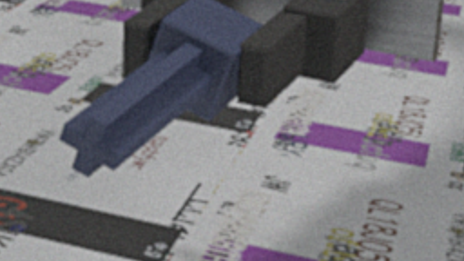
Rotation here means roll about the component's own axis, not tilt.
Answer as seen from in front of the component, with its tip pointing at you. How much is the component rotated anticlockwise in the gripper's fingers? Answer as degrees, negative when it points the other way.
-17
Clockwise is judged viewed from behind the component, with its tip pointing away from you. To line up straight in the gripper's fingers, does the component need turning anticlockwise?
no
